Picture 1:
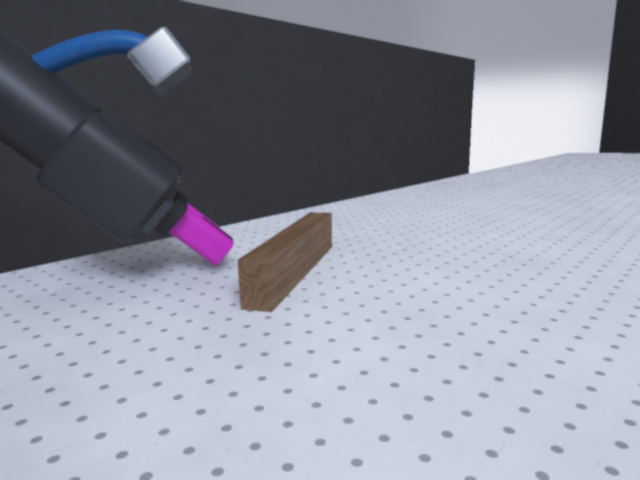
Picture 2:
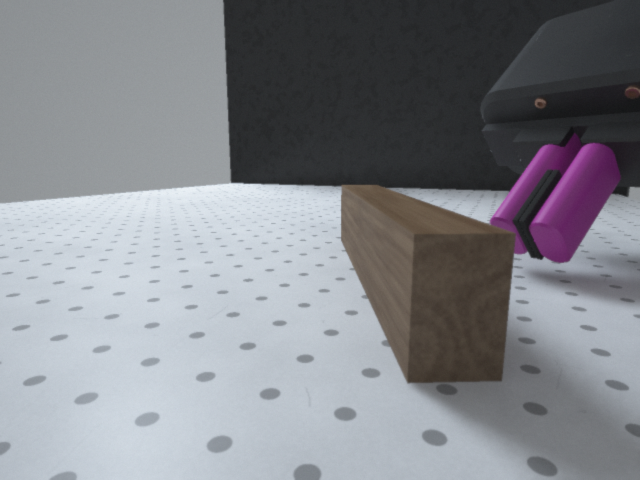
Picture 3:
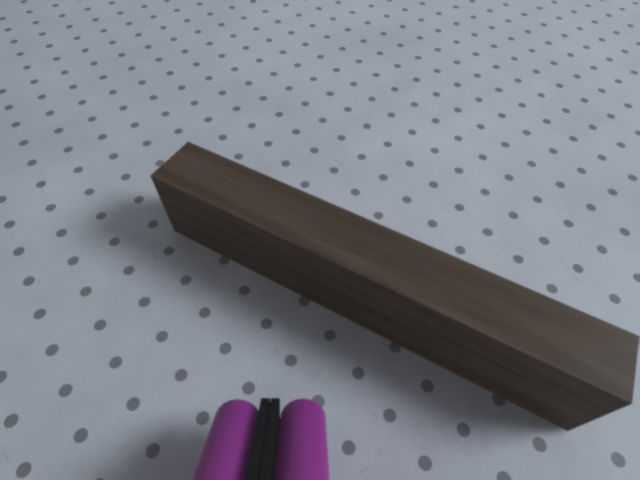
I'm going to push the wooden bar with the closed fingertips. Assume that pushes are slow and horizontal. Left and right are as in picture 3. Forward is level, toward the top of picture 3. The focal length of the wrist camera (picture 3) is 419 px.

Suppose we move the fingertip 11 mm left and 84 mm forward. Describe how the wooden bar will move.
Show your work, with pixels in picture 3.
The push goes from [271, 435] to [255, 195].
In picture 3, it goes mostly up.
The center of mass is at [360, 272].
The push's line passes left of the center of mass.
Pushing up, left of the center of mass, turns it clockwise.
Answer: It slides, and turns clockwise by about 20° (seen from above).
